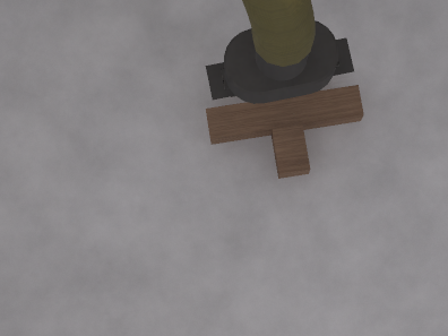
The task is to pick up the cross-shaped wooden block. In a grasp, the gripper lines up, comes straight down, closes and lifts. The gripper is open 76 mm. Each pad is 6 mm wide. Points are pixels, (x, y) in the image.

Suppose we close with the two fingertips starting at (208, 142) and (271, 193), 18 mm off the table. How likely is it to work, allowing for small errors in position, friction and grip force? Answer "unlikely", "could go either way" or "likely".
unlikely
